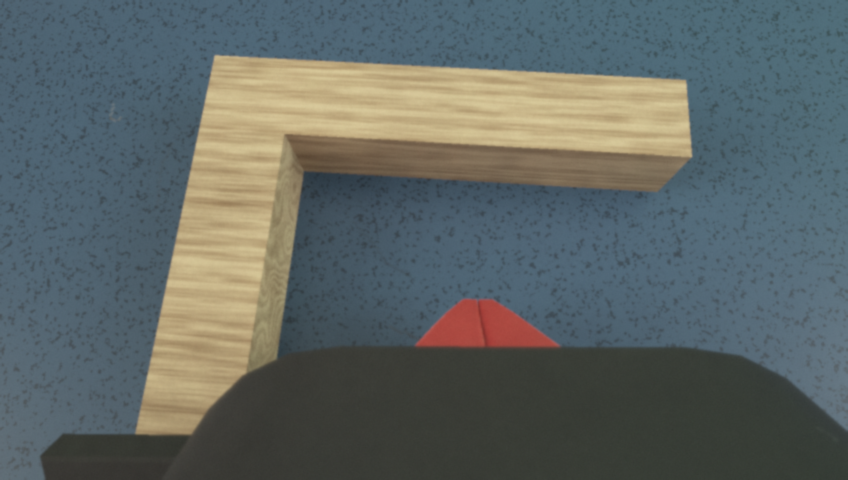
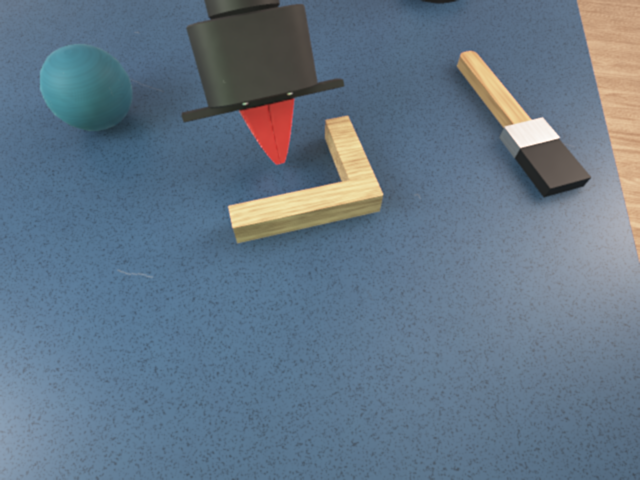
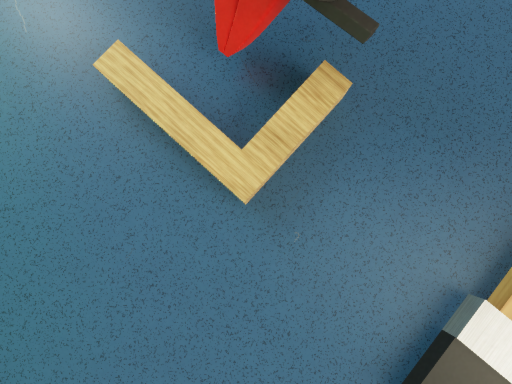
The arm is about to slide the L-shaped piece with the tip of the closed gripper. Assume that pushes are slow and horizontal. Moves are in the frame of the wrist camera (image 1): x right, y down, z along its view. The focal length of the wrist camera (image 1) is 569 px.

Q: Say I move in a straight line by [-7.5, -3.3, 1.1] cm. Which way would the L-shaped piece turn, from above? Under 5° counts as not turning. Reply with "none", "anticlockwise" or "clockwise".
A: clockwise
